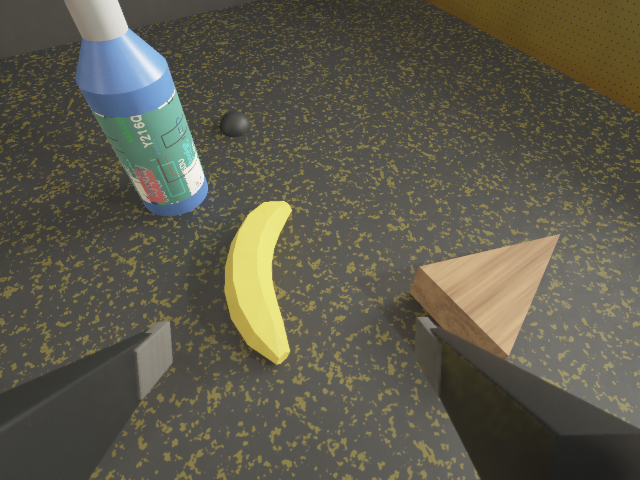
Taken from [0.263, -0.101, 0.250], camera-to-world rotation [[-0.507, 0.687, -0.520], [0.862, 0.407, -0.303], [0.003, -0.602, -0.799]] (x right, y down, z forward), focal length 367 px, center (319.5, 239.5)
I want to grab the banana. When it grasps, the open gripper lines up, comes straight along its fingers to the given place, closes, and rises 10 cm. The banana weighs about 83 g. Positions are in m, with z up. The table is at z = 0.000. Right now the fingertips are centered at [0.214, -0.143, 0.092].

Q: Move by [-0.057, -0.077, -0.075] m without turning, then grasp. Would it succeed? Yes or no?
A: Yes

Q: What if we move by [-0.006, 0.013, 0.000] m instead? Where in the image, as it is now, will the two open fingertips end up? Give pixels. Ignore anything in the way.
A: [202, 346] and [447, 341]

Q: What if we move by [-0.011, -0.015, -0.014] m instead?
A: [174, 320] and [389, 316]

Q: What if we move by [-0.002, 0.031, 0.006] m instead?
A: [225, 369] and [490, 364]
